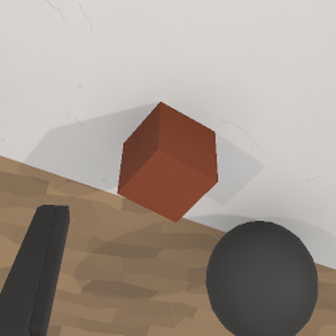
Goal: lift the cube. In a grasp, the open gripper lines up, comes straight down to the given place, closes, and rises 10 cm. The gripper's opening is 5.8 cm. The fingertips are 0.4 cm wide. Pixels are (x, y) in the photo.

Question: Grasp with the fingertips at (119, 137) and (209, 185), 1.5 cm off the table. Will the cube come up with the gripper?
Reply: Yes
